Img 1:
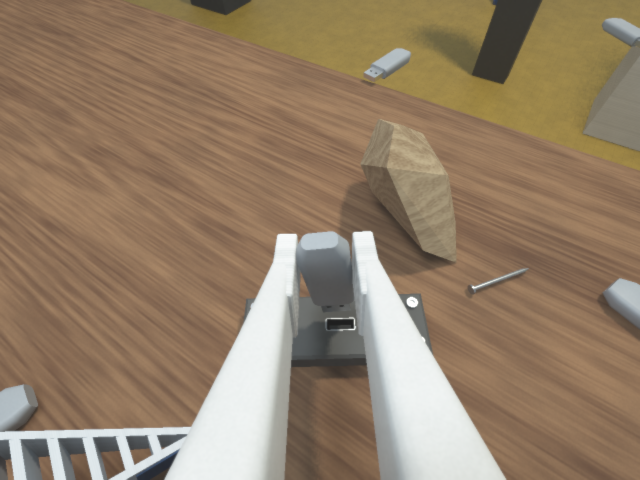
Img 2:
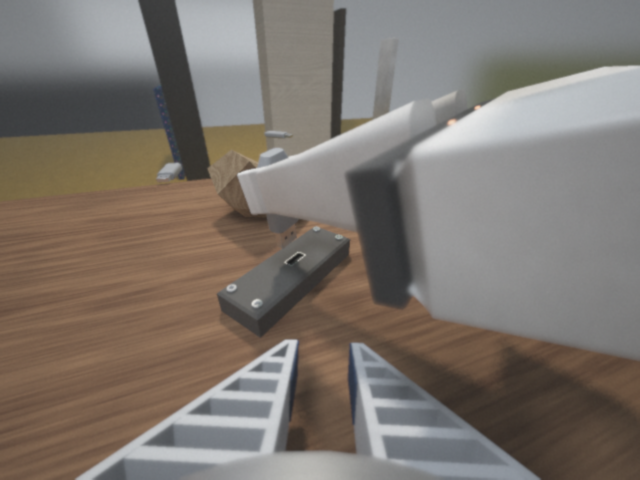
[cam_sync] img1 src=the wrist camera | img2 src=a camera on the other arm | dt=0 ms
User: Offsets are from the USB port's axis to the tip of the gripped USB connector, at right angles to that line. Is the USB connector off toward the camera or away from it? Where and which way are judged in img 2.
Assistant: away

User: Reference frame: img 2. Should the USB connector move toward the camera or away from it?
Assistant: toward

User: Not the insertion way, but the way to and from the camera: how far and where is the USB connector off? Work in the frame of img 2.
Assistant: 1 mm too far from the camera

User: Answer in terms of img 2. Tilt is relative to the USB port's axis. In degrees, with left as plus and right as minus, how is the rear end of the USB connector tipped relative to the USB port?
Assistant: +4.4°

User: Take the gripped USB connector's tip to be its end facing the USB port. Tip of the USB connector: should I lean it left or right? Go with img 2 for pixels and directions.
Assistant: Left.

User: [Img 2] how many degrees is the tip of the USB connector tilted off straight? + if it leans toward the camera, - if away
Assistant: -4.8°

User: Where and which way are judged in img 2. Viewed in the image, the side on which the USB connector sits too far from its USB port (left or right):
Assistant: Left

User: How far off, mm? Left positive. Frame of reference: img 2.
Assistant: 4 mm
